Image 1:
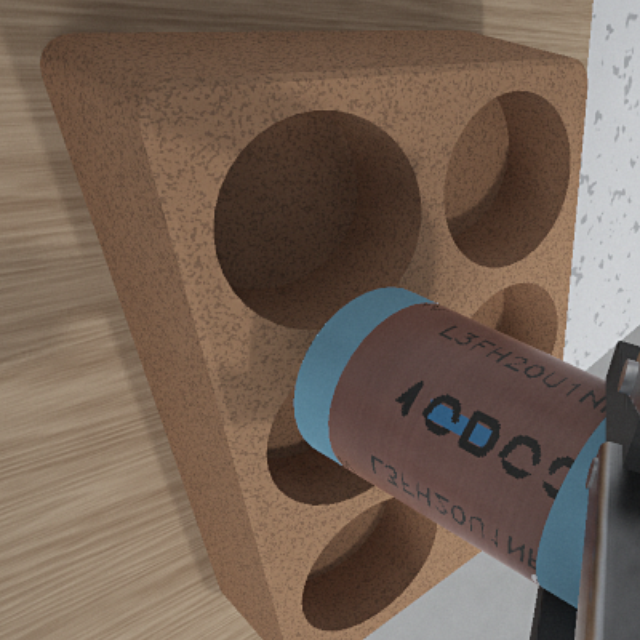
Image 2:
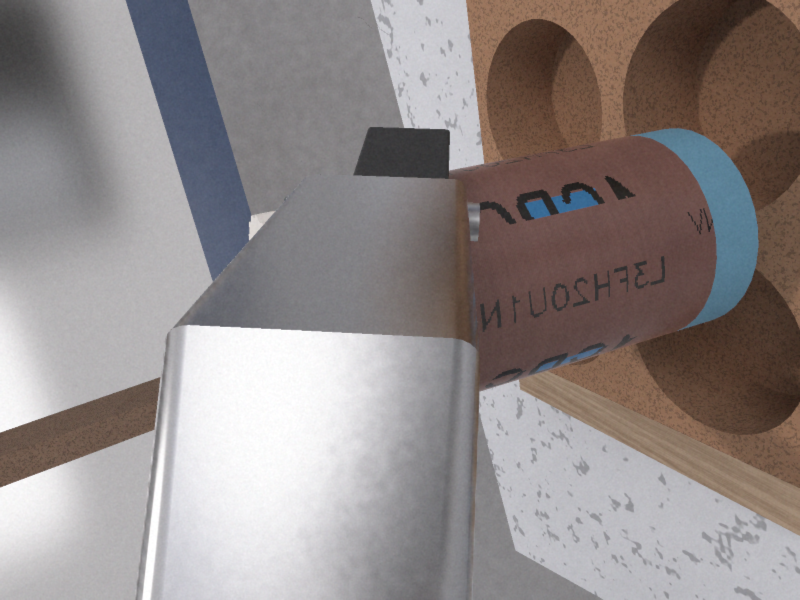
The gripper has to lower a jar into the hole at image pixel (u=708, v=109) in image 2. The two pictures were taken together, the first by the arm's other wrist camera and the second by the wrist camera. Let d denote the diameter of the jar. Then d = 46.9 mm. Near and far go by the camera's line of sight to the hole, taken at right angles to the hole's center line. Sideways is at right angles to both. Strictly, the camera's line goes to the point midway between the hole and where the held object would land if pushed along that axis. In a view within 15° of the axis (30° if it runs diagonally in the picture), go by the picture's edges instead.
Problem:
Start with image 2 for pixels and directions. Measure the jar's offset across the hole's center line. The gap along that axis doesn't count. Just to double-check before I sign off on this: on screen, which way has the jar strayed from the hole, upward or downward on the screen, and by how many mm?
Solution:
Downward, 24.5 mm
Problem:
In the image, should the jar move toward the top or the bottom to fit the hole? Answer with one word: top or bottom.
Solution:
top
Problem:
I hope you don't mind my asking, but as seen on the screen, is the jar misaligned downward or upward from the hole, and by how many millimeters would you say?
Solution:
Downward, 24.5 mm
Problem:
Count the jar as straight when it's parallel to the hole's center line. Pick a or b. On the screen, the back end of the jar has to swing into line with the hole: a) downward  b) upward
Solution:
a
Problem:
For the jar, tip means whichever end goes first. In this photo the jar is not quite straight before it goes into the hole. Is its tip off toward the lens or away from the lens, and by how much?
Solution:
Toward the lens, 7°
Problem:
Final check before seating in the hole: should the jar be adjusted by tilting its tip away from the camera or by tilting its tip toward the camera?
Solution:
It should be adjusted by tilting its tip 7° away from the camera.
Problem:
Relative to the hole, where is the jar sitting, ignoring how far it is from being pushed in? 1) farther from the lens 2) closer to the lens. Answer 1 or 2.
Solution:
1
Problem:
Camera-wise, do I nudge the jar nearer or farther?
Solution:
nearer
